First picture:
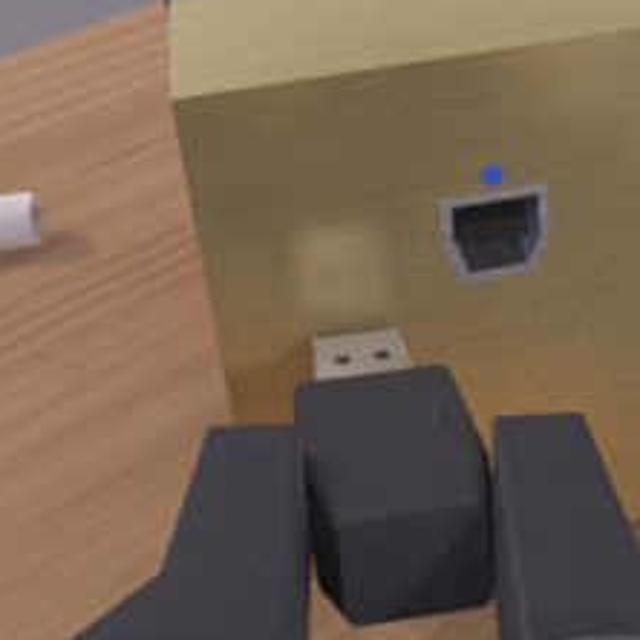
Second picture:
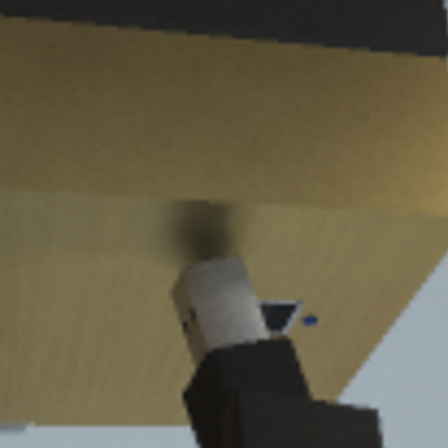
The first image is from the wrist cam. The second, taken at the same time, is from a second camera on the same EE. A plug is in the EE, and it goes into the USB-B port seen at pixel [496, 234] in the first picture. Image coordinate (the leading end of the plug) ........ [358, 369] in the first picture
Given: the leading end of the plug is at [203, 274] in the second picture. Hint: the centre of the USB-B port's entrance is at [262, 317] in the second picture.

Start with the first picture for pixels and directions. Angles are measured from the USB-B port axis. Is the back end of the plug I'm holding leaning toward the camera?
Yes.
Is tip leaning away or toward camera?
away
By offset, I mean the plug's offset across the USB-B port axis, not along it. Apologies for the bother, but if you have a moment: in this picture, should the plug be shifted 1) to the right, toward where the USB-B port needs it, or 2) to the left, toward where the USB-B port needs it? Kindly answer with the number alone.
1
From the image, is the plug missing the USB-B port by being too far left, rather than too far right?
Yes
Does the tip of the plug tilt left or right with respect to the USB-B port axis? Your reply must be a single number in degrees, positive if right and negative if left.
-3
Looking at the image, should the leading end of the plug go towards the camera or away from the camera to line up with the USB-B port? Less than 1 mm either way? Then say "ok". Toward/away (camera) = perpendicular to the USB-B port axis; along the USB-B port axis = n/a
towards
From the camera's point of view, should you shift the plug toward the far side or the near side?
The near side
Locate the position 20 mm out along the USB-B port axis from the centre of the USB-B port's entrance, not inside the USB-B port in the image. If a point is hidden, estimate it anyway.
[554, 369]
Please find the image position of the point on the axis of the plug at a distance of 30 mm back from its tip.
[409, 541]
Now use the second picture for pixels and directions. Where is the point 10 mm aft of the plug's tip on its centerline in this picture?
[228, 349]
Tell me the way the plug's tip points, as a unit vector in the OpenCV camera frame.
[-0.31, -0.92, 0.23]
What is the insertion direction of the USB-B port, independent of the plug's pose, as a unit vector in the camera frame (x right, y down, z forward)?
[-0.08, -0.94, 0.32]
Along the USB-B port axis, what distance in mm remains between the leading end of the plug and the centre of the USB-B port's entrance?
2.1 mm
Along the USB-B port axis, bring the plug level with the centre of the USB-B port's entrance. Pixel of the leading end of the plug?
[202, 259]
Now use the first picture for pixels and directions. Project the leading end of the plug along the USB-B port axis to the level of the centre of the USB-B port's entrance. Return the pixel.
[355, 355]
